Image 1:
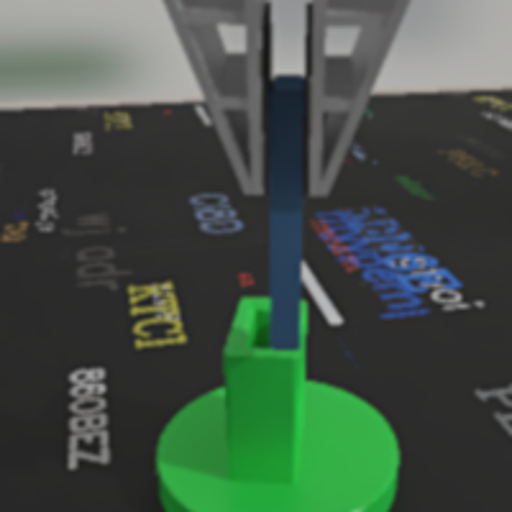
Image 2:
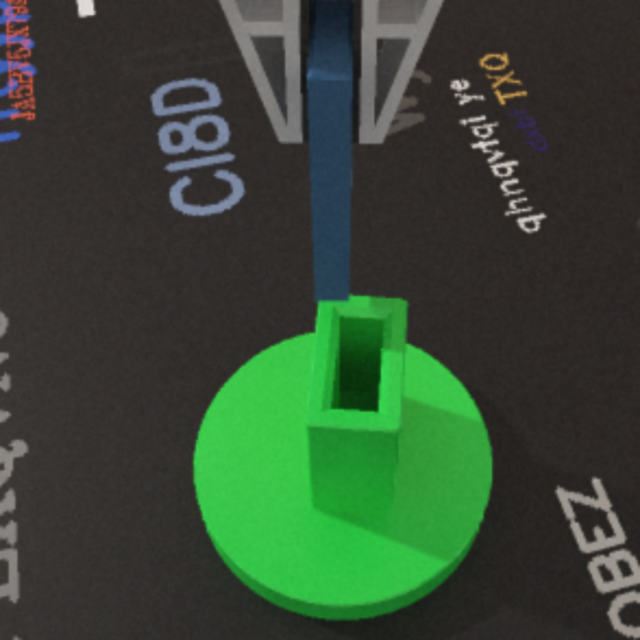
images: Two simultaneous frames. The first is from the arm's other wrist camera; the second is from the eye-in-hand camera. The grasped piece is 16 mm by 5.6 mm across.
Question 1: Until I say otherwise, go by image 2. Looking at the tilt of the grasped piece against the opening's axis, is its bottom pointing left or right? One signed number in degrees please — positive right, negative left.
0.0
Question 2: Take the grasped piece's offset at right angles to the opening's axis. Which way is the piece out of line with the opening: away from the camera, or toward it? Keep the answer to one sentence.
It is out of line away from the camera.
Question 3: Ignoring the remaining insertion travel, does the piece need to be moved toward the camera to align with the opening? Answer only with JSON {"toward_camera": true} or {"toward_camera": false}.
{"toward_camera": true}
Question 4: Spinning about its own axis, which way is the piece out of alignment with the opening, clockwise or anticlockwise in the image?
It's out anticlockwise.
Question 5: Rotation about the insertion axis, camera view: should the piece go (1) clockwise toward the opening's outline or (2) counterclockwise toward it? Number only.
1
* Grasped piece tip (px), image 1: (286, 331)
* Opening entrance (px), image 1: (267, 324)
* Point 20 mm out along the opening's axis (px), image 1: (266, 240)
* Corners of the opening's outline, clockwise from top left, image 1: (255, 304), (288, 306), (280, 346), (244, 344)
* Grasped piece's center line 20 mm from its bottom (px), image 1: (287, 238)
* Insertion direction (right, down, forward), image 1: [-0.02, 0.90, 0.43]
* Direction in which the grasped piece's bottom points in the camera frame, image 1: [-0.02, 0.90, 0.43]
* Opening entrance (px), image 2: (358, 358)
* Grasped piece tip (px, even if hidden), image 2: (333, 265)
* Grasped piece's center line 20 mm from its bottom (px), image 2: (332, 185)
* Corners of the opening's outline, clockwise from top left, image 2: (340, 311), (384, 314), (378, 408), (330, 404)
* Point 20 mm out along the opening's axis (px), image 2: (361, 287)
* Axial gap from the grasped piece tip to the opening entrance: 6.6 mm
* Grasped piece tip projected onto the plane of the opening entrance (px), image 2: (333, 287)
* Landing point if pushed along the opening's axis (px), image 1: (286, 359)
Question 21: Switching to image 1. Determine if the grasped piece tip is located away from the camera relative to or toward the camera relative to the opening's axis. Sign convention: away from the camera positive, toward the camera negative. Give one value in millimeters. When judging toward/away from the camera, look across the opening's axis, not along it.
-14.5
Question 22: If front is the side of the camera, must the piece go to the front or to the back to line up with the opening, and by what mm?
To the back, 14.5 mm.
